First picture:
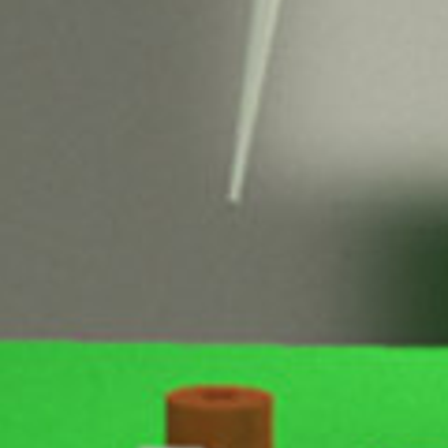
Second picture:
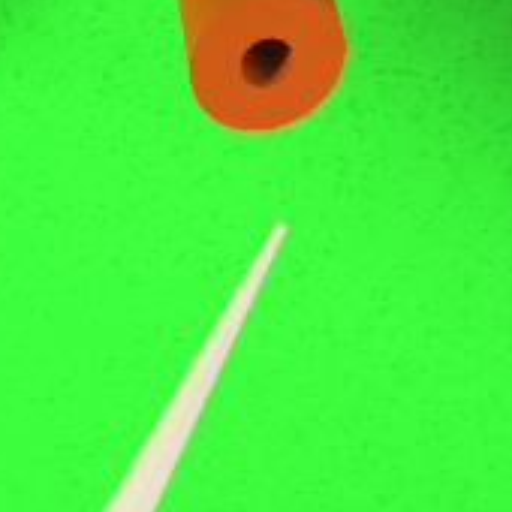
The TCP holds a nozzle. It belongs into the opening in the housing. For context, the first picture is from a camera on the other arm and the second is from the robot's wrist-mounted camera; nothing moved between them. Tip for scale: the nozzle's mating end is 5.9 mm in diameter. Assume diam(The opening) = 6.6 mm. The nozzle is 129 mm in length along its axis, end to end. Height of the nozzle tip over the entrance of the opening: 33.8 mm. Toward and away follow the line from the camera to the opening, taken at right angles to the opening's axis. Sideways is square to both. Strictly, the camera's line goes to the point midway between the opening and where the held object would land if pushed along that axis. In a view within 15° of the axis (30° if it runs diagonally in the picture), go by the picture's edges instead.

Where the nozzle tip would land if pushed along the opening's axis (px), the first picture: [230, 394]
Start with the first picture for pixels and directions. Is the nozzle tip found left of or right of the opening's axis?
Right
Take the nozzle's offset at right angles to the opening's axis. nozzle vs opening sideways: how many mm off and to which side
1.9 mm, right
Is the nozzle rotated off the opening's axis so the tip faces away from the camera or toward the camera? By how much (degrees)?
Toward, 33°
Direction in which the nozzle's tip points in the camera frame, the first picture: [-0.14, 0.92, -0.36]
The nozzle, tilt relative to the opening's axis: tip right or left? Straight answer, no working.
Left
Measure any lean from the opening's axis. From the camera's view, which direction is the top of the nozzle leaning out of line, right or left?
Right
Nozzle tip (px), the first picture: [232, 203]
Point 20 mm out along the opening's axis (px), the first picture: [221, 283]
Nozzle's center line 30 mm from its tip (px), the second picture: [165, 443]
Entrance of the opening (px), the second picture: [266, 62]
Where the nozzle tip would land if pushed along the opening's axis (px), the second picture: [248, 61]
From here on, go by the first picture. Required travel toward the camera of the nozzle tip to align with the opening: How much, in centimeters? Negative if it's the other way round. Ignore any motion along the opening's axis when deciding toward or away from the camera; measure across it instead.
0.14
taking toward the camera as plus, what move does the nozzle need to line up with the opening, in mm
+1.4 mm
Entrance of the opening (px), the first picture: [219, 396]
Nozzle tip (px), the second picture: [281, 226]
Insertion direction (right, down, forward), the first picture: [-0.01, 0.98, 0.20]
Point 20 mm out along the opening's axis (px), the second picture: [286, 155]
